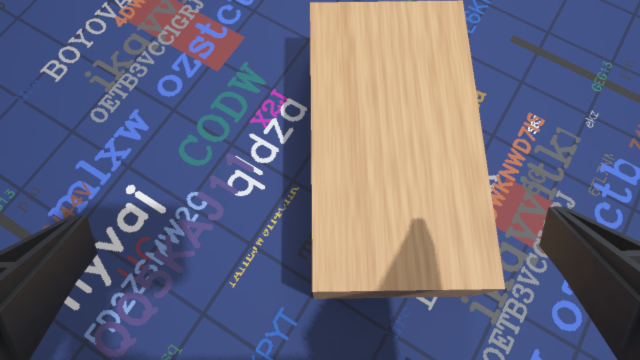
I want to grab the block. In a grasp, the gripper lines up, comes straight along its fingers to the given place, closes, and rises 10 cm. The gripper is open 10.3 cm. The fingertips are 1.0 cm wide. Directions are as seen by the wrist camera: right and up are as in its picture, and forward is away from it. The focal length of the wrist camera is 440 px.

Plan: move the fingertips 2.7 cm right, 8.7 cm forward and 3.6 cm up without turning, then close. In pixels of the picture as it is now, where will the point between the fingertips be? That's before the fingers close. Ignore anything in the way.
(383, 121)

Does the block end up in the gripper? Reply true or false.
true
